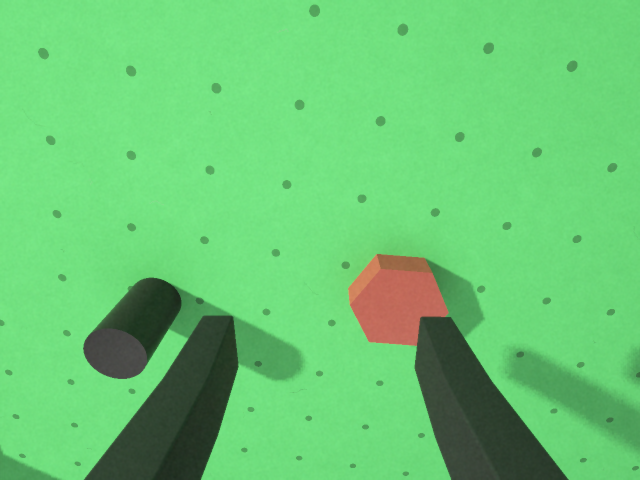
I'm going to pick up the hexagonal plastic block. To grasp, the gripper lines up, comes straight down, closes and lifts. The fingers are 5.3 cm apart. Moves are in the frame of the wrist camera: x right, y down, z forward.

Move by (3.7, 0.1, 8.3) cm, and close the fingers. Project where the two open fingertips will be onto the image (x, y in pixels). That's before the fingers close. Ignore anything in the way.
(344, 300) and (449, 301)

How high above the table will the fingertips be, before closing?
0.9 cm

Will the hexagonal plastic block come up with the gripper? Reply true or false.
true
